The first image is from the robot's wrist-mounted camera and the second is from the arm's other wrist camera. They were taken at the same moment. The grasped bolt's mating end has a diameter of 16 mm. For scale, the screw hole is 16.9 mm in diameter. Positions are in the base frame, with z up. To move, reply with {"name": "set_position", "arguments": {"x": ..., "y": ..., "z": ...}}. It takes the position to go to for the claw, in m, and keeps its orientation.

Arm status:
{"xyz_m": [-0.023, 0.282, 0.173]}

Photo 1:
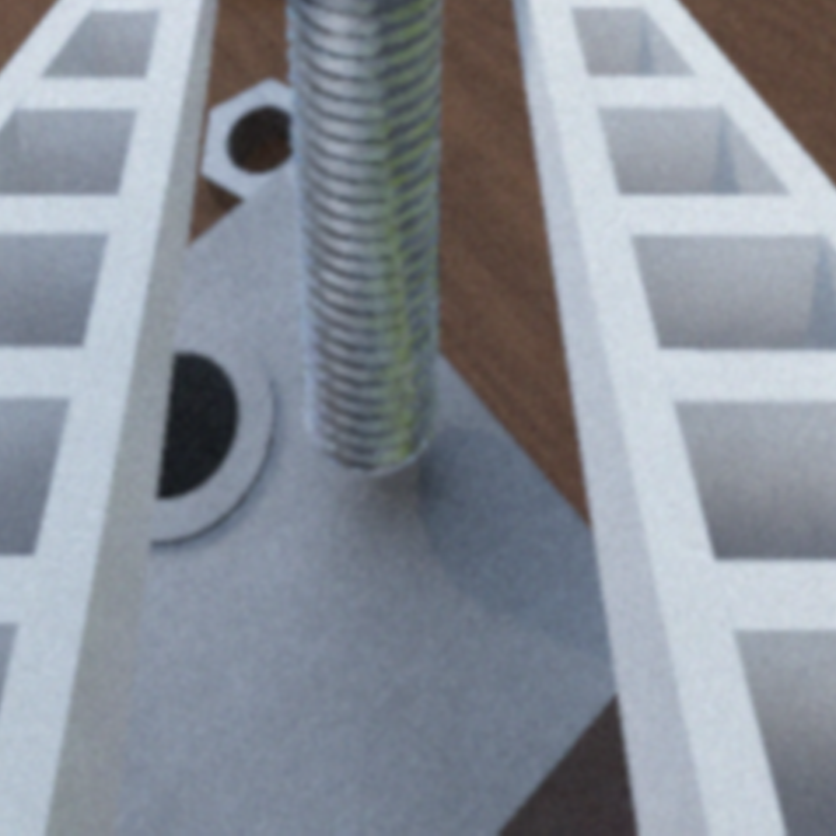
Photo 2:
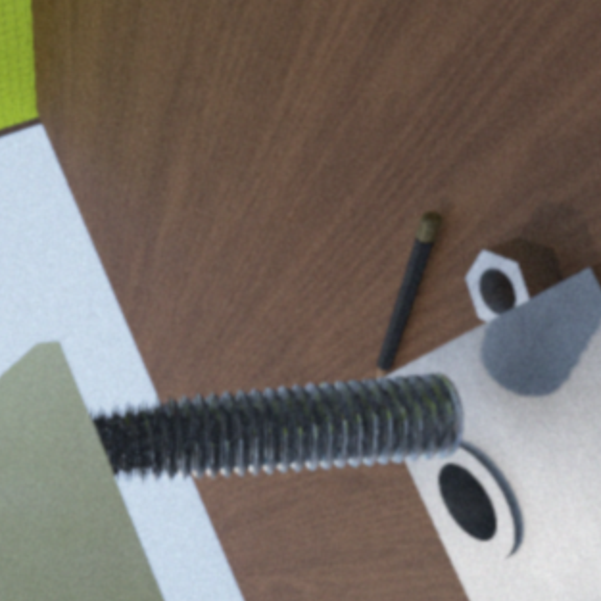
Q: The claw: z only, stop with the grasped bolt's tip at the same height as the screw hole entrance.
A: {"name": "set_position", "arguments": {"x": -0.023, "y": 0.282, "z": 0.166}}
